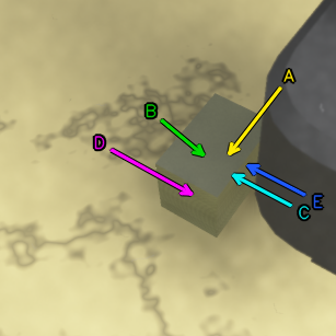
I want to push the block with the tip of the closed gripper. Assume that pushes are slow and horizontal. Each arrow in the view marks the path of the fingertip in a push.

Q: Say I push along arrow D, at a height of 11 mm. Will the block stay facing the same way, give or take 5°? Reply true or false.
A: false
